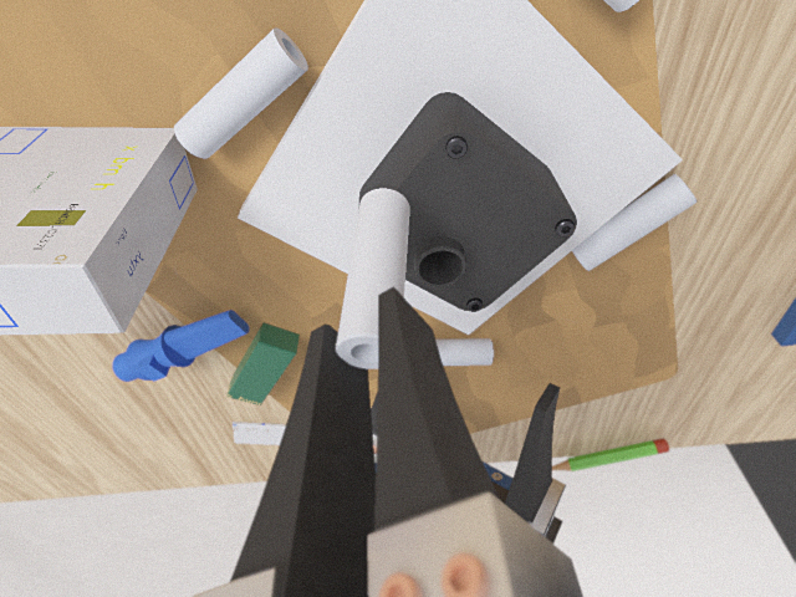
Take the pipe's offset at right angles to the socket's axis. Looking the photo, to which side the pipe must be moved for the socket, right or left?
Right
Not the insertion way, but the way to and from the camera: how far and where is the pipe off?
30.6 mm too close to the camera
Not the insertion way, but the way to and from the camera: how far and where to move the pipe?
30.6 mm farther from the camera
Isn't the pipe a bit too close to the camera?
Yes
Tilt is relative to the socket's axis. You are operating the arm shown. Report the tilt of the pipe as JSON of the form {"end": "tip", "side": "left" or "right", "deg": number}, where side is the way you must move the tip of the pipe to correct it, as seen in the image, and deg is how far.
{"end": "tip", "side": "left", "deg": 7}
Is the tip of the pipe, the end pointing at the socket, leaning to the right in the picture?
Yes
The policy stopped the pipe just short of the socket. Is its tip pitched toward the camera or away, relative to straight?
Its tip is pitched toward the camera.
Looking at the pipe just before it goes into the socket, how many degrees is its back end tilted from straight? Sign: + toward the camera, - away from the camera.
-7°
